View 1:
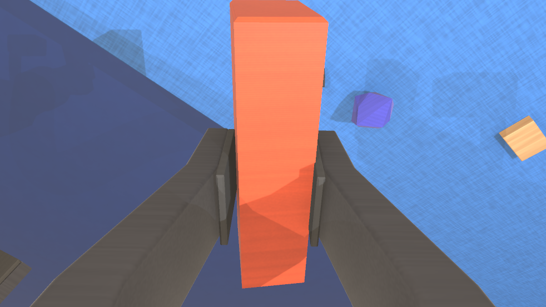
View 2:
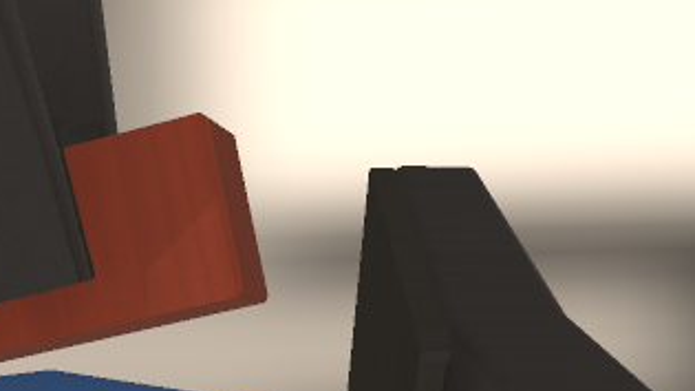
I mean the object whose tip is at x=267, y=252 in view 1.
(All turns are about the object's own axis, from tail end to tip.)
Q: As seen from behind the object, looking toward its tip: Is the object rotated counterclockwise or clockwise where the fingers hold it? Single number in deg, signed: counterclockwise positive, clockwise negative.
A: 8
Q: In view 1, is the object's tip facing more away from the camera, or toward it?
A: away
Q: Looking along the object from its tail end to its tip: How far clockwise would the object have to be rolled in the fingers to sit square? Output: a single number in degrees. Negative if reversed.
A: 8
